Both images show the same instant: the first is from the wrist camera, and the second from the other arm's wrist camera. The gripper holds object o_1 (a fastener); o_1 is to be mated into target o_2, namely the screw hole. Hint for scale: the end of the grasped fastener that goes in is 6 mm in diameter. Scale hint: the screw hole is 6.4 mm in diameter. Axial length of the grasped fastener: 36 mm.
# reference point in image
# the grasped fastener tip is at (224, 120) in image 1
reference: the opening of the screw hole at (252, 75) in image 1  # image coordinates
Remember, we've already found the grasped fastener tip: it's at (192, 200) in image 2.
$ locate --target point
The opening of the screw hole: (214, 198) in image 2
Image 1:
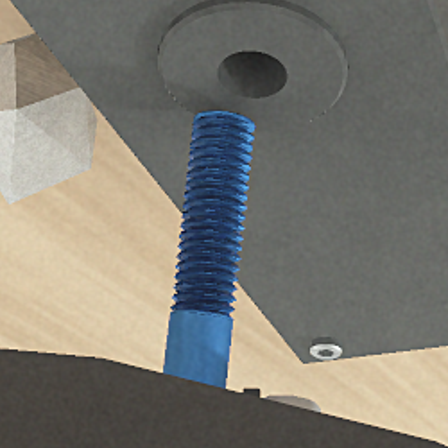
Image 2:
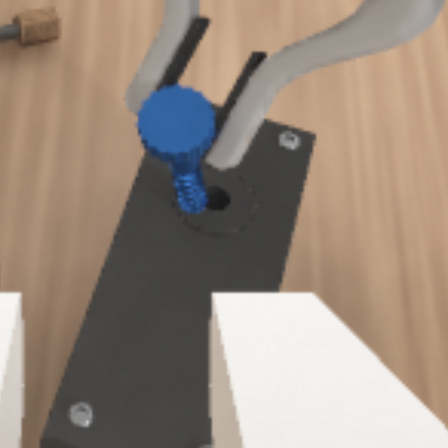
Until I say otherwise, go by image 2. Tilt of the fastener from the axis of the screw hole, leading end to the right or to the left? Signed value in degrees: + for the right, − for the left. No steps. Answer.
11

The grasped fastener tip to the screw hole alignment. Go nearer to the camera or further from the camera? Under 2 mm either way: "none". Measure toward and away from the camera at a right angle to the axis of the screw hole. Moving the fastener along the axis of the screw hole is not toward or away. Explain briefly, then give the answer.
Image 2: leading end at (192, 200), screw hole at (214, 198)
Image 1: leading end at (224, 120), screw hole at (252, 75)
Let g be the gap along the axis, d the offset away from image 2's camera, and s the offset to the right in image 2
s ≈ -4.2 mm
In image 2 it looks -1.7 mm out along the axis: 0.63 g + 0.78 d + 0.01 s = -1.7
In image 1 it looks 4.4 mm out along the axis: 0.76 g - 0.58 d - 0.29 s = 4.4
Solving: g = 1.6 mm, d = -3.4 mm
Answer: Further

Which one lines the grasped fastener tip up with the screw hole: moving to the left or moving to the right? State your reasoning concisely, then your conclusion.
Leading end at (192, 200), screw hole at (214, 198)
Gap along the axis ≈ 1.5 mm
Pushed straight in, it lands at (191, 205)
Its miss has a component of 20.8 px to the left
Scale that way ≈ 4.89 px/mm
Offset = 20.8 / 4.89 = 4.3 mm
Answer: Right

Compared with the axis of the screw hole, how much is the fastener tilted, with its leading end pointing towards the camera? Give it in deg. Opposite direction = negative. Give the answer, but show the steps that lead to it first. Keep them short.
Leading end at (192, 200)
30 mm back along its center line: (178, 133)
If it were straight, that would be at (217, 103)
The difference has a component of 32.9 px nearer to the camera
At about 3.95 px/mm, that's 32.9 / 3.95 = 8.3 mm
Its rear end leans asin(8.3 / 30) = 16° that way, so its leading end points further from the camera
Answer: -16
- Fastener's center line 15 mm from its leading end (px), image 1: (206, 277)
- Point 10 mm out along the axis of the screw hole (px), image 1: (245, 165)
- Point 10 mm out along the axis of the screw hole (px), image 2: (223, 167)
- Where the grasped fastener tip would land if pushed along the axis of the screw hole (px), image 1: (225, 107)

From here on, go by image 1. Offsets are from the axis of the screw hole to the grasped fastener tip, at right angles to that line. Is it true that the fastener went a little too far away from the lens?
Yes
